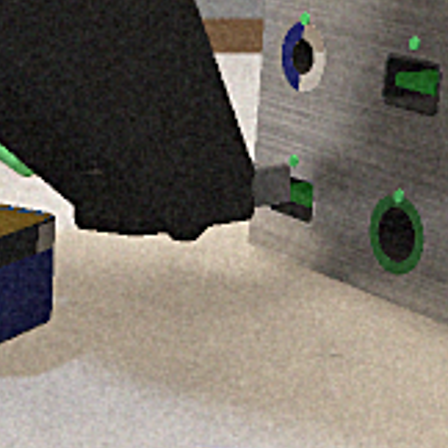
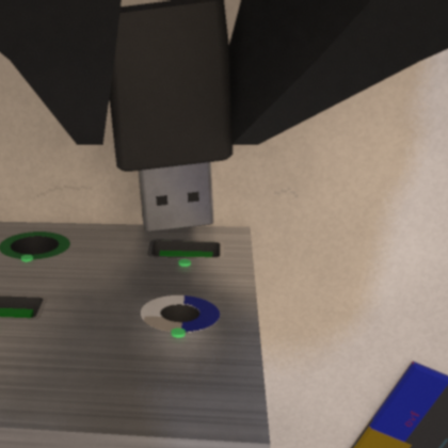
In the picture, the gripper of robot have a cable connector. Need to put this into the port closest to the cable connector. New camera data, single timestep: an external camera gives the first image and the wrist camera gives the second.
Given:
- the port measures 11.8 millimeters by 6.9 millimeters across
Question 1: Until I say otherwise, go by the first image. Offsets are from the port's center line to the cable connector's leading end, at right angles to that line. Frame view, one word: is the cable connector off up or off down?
up
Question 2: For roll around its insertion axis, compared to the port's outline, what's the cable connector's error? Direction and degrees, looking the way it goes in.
Counterclockwise 9°
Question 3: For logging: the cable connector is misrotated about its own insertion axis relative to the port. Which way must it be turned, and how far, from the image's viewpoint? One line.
clockwise 9 degrees
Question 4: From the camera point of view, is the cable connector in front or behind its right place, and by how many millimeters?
In front, 2.4 mm
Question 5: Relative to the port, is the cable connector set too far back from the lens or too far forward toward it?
Too far forward toward the lens, 2.4 mm.
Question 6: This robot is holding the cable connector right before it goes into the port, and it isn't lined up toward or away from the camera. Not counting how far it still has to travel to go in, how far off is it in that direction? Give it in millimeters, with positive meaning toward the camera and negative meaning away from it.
+2.4 mm
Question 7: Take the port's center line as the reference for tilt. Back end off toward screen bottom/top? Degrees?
Toward screen bottom, 2°
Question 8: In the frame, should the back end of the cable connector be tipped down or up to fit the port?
up
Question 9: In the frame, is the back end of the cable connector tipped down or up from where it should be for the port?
down
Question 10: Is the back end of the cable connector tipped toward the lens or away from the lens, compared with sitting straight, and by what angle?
Toward the lens, 5°
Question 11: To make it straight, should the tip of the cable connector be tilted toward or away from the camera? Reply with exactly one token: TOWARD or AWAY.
TOWARD
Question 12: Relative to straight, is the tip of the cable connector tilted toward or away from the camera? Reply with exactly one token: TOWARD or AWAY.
AWAY
